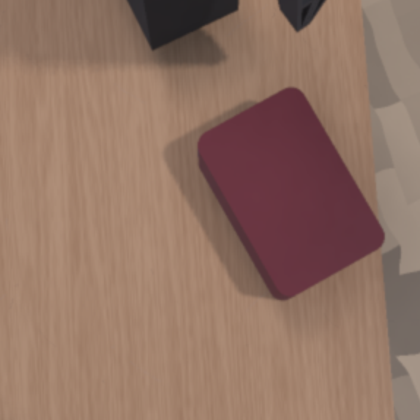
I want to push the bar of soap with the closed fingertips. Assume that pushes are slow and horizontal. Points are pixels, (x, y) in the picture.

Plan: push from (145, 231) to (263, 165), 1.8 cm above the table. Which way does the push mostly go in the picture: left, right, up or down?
right

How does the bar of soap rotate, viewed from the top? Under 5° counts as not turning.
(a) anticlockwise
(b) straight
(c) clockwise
c
